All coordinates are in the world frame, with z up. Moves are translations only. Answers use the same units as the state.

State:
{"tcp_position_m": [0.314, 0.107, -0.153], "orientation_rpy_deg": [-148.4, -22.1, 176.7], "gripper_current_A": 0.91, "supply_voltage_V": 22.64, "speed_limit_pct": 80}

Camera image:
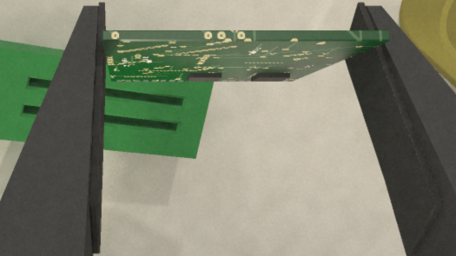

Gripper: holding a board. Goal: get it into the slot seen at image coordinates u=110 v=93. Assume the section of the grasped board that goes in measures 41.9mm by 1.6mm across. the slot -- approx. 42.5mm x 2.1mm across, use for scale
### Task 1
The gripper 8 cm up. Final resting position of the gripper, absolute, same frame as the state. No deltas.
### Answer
[0.314, 0.107, -0.073]

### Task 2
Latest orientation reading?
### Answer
[-148.4, -22.1, 176.7]

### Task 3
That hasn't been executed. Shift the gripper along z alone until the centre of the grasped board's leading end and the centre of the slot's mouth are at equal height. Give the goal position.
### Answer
[0.314, 0.107, -0.172]
